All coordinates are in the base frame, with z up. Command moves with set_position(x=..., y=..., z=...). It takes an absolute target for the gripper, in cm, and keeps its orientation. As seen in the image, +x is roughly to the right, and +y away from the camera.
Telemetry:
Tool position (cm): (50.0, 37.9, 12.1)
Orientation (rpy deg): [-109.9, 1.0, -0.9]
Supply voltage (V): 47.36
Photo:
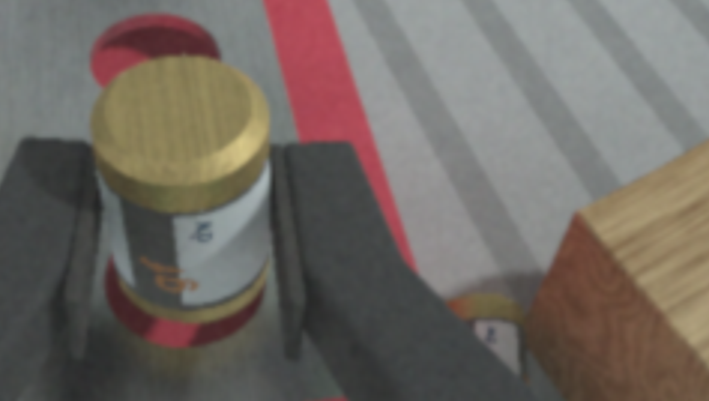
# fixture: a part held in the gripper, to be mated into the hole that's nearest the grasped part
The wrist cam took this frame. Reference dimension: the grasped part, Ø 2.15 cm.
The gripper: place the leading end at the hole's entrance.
set_position(x=49.9, y=37.9, z=11.7)
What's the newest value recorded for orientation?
[-109.9, 1.0, -0.9]
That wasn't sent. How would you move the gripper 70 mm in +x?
set_position(x=57.0, y=37.9, z=12.1)
